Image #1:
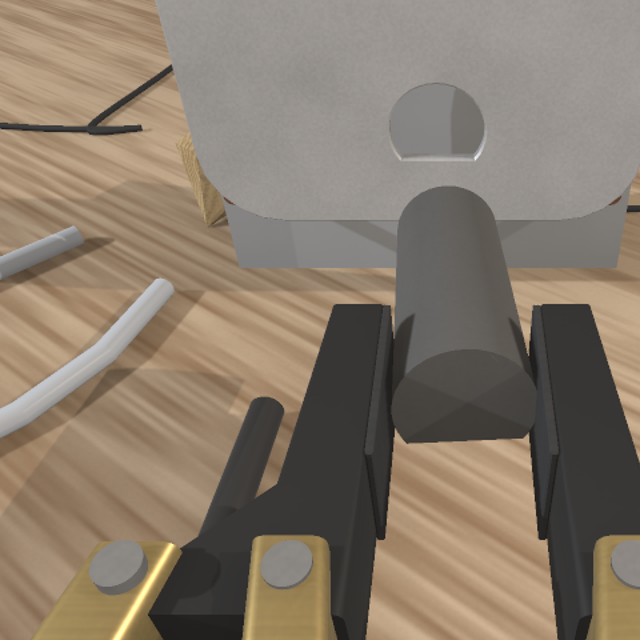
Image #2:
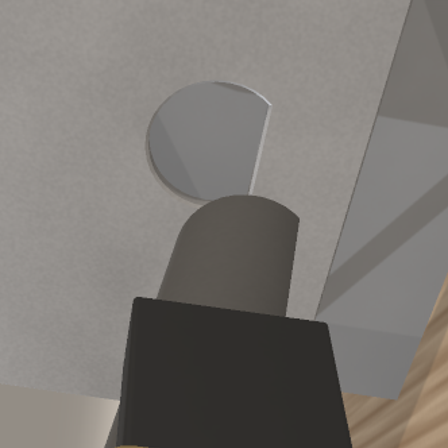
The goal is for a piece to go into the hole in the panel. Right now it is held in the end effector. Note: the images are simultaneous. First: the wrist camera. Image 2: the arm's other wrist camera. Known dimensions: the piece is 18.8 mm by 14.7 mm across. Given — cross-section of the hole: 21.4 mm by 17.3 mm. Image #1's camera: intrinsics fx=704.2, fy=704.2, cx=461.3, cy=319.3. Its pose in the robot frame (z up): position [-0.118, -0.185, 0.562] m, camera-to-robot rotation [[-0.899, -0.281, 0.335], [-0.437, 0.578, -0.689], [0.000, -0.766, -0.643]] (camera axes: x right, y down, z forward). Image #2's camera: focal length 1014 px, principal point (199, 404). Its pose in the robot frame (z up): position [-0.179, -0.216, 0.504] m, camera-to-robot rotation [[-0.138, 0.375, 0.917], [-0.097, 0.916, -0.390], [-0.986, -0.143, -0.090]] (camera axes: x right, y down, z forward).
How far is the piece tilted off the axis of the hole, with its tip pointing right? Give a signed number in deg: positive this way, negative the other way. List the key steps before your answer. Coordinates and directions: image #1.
Tip at (447, 232)
50 mm back along its center line: (464, 400)
If it were straight, that would be at (441, 436)
The difference has a component of 20.6 px right
At about 7.58 px/mm, that's 20.6 / 7.58 = 2.7 mm
Its rear end leans asin(2.7 / 50) = 3° that way, so its tip points left
Final answer: -3
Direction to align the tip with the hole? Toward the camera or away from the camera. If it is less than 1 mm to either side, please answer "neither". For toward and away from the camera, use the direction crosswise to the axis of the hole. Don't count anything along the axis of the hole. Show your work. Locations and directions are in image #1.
Image #1: tip at (447, 232), hole at (437, 131)
Image #2: tip at (245, 261), hole at (216, 148)
Let g be the gap along the axis, d the offset away from image #1's camera, and s the offset to the right in image #1
s ≈ 3.0 mm
In image #1 it looks 18.2 mm out along the axis: 0.42 g + 0.91 d - 0.02 s = 18.2
In image #2 it looks 4.3 mm across the axis (right is positive): 0.98 d + 0.21 s = 4.3
Solving: g = 35.4 mm, d = 3.7 mm
Final answer: toward
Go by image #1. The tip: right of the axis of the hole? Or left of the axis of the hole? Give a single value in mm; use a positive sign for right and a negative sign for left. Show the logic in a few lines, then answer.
Tip at (447, 232), hole at (437, 131)
Gap along the axis ≈ 35.1 mm
Pushed straight in, it lands at (449, 147)
Its miss has a component of 13.2 px right
Scale that way ≈ 4.44 px/mm
Offset = 13.2 / 4.44 = 3.0 mm
Final answer: 3.0
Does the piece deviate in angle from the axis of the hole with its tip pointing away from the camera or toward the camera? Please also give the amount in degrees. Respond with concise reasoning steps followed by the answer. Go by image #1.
If it were straight, the piece would be seen about 33° from end-on
It's seen about 26° from end-on
Its rear end leans 33 - 26 = 7° toward the camera, so its tip points away from the camera
Final answer: away, 7°
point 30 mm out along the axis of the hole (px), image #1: (432, 200)
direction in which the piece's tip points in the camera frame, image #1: [-0.06, -0.54, 0.84]
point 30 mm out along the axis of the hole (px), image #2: (213, 253)
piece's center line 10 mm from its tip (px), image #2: (237, 301)
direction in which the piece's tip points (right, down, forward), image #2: [0.14, -0.59, 0.80]
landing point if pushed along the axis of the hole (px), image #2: (244, 136)
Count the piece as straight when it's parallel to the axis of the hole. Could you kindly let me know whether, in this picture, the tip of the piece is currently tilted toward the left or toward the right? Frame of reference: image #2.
The tip is tilted toward the right.
